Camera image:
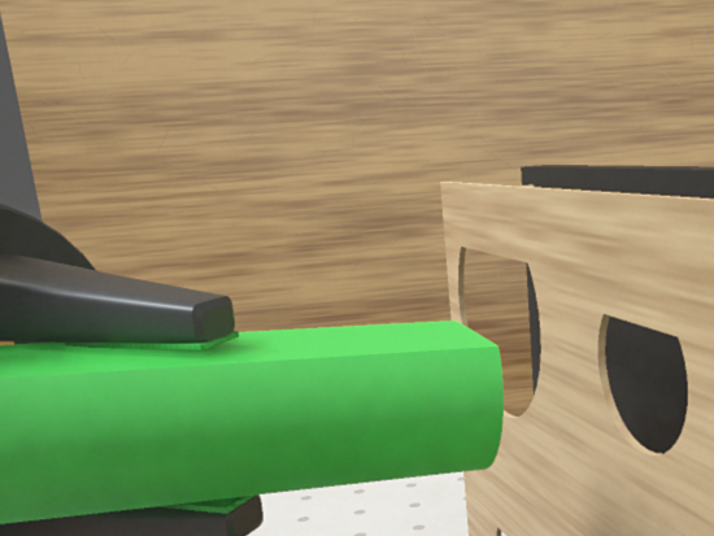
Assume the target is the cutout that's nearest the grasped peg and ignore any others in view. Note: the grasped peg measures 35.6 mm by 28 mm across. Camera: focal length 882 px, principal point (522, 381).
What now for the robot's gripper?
Tilt the grasped peg's rear end 5° down in the image and 3° towards the camera, pivoting on its tip. Move the grasped peg 4 mm down in the image and 4 mm towards the camera. Then guide it straight in.

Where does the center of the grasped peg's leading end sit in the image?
(475, 381)

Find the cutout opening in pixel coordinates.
(639, 372)

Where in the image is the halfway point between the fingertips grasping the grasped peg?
(233, 422)

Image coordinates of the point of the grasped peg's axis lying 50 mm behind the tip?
(215, 402)

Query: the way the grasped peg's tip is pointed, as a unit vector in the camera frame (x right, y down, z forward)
[0.94, -0.07, 0.33]

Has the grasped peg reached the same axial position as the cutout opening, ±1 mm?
No

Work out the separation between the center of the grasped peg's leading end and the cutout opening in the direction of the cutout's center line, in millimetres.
35 mm

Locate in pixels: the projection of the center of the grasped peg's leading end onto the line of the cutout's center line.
(486, 400)

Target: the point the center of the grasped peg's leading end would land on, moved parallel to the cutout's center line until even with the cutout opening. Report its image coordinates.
(626, 355)
